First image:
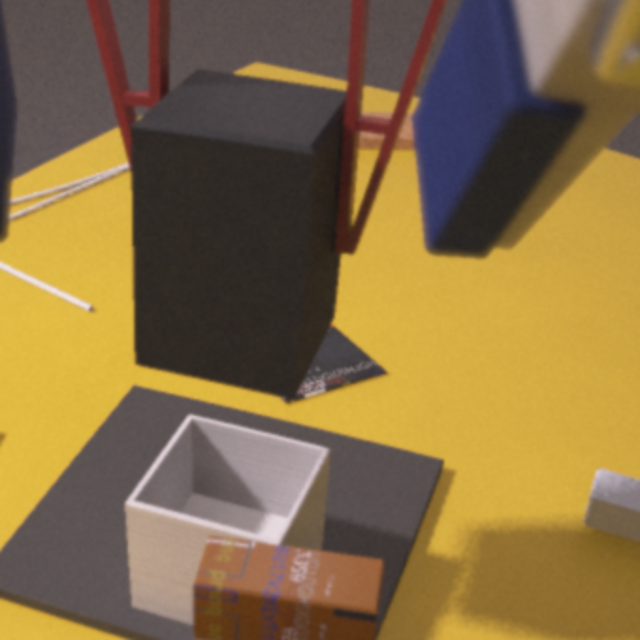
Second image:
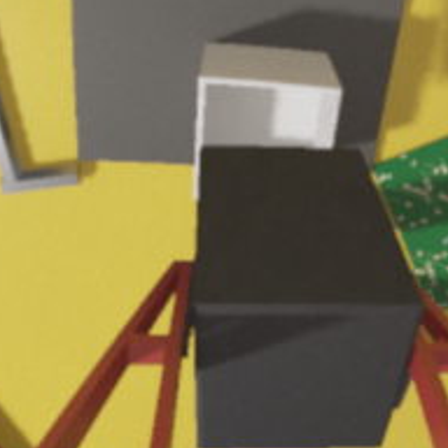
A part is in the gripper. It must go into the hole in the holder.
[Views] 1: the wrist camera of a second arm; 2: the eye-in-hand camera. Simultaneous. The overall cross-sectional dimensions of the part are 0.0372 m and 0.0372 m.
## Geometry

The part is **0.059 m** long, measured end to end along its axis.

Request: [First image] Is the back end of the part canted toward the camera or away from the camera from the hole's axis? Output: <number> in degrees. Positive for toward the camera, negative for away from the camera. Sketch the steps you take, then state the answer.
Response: If it were straight, the part would be seen about 58° from end-on
It's seen about 57° from end-on
Its back end leans 58 - 57 = 1° toward the camera, so its tip points away from the camera
Answer: 1

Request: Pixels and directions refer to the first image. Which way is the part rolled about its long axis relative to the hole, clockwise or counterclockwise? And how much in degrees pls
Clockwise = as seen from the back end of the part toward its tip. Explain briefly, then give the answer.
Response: Across its tip, its midline runs from x=168, y=328 to x=310, y=359
Matched to the hole, that would run from x=170, y=326 to x=309, y=361
So it's rolled about 3° counterclockwise
Answer: counterclockwise, 3°

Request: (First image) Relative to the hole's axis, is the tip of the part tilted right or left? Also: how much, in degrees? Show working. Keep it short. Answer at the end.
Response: Tip at x=238, y=343
50 mm back along its center line: x=247, y=144
If it were straight, that would be at x=240, y=143
The difference has a component of 7.3 px right
At about 4.79 px/mm, that's 7.3 / 4.79 = 1.5 mm
Its back end leans asin(1.5 / 50) = 2° that way, so its tip points left
Answer: left, 2°

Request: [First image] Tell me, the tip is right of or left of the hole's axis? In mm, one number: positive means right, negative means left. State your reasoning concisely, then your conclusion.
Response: Tip at x=238, y=343, hole at x=231, y=474
Gap along the axis ≈ 39.4 mm
Pushed straight in, it lands at x=236, y=474
Its miss has a component of 5.2 px right
Scale that way ≈ 3.92 px/mm
Offset = 5.2 / 3.92 = 1.3 mm
Answer: 1.3
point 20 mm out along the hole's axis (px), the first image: x=232, y=410
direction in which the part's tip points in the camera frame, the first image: [0.00, 0.73, 0.68]
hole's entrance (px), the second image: x=264, y=145
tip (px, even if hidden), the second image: x=275, y=211
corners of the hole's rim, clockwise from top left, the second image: x=204, y=82, x=336, y=94, x=317, y=203, x=198, y=194
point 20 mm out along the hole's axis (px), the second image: x=267, y=176
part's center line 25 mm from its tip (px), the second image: x=284, y=272
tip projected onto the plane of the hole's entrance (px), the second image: x=269, y=144
